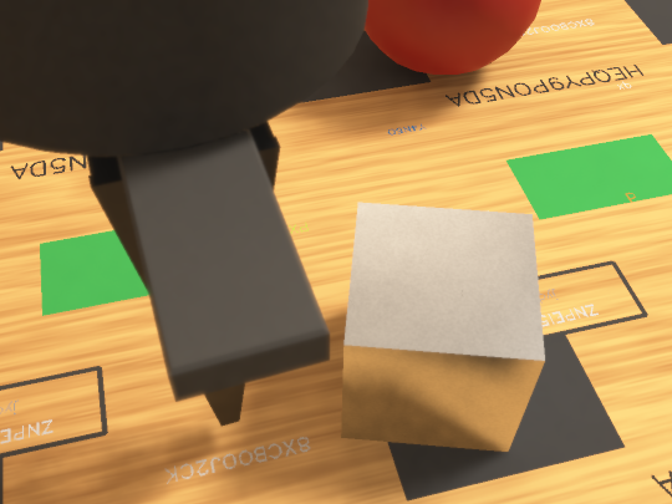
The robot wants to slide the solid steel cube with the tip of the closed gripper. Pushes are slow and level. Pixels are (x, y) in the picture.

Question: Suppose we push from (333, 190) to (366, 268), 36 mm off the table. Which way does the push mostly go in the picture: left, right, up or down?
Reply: down

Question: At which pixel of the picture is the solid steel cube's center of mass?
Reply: (434, 328)

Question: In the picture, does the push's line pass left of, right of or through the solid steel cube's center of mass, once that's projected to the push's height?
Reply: Left of it

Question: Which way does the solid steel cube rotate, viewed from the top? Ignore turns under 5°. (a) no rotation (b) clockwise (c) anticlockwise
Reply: c
